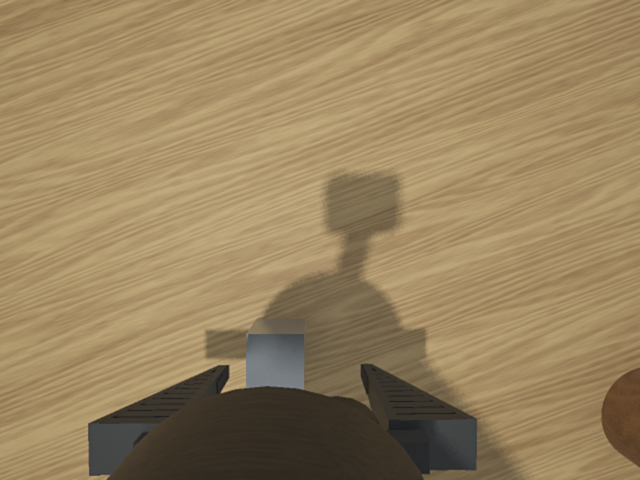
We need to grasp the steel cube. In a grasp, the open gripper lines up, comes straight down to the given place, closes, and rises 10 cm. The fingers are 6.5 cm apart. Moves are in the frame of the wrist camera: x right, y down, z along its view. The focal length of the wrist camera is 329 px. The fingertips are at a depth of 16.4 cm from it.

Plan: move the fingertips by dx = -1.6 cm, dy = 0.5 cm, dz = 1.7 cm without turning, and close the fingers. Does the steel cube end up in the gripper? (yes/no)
yes
